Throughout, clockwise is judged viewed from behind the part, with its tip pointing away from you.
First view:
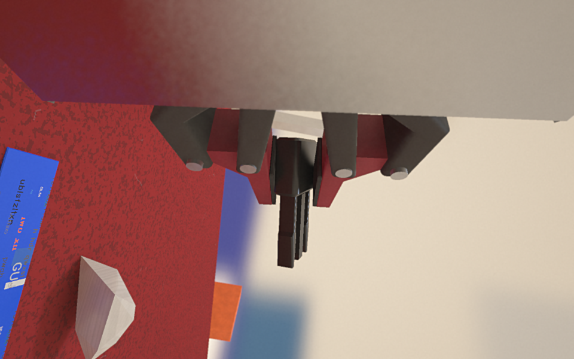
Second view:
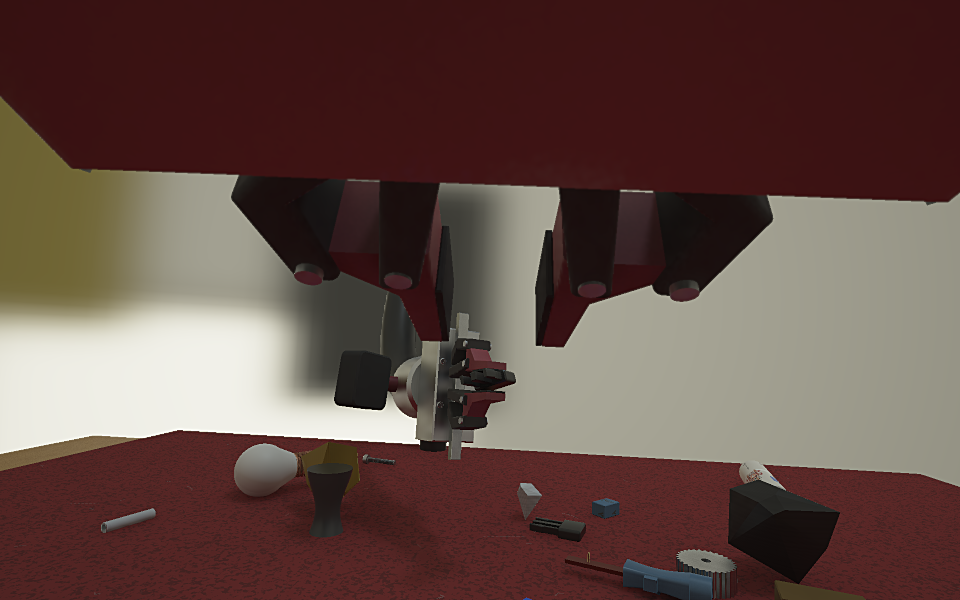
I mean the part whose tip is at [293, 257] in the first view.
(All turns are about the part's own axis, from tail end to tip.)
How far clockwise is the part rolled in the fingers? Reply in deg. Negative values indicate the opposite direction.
17.1

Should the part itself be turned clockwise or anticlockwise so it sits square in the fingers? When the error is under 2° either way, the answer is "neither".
Anticlockwise
